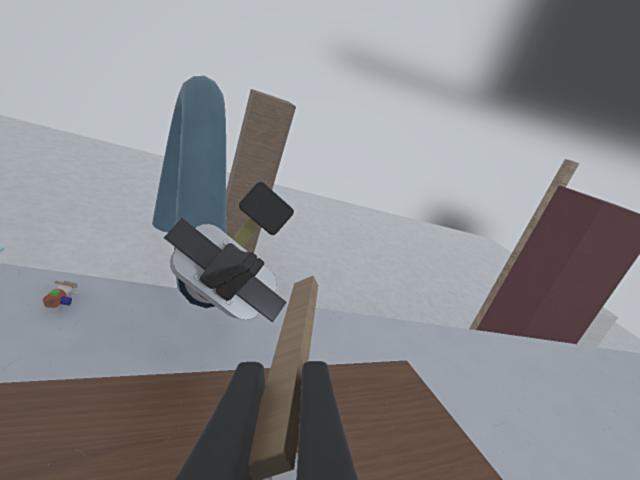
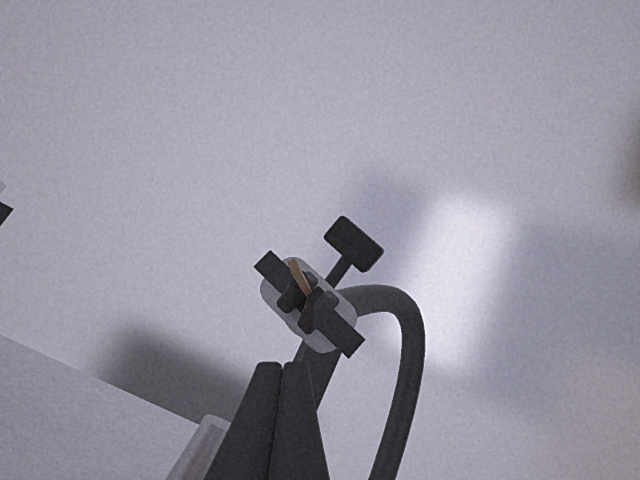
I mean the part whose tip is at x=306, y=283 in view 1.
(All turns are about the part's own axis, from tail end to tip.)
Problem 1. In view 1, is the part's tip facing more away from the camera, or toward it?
Away
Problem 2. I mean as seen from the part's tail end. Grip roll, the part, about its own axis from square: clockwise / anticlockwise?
Anticlockwise
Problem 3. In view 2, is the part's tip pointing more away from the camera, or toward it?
Toward
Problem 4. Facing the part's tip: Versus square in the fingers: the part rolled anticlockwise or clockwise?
Clockwise
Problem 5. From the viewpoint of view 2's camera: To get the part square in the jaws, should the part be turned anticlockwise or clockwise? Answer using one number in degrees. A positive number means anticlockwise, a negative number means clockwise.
25.2
